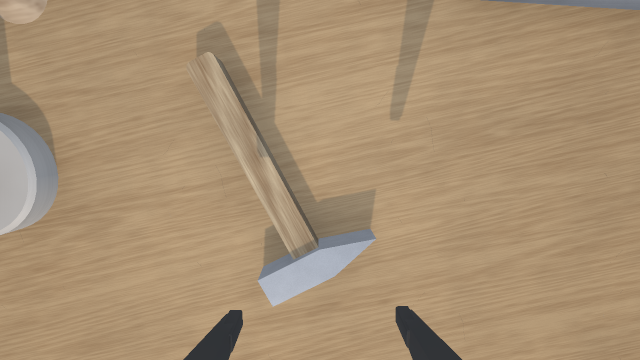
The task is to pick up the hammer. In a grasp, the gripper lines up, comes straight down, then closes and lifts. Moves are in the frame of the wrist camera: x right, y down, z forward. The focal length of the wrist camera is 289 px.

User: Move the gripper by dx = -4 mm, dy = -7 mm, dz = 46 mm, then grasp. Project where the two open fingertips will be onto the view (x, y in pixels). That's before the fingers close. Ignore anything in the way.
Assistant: (255, 275) and (372, 272)

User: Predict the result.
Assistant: The fingers miss it, and close on air.

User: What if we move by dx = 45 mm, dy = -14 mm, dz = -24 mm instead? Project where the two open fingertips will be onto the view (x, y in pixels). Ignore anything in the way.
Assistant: (329, 310) and (509, 306)

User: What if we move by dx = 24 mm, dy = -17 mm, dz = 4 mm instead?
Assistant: (288, 283) and (437, 279)
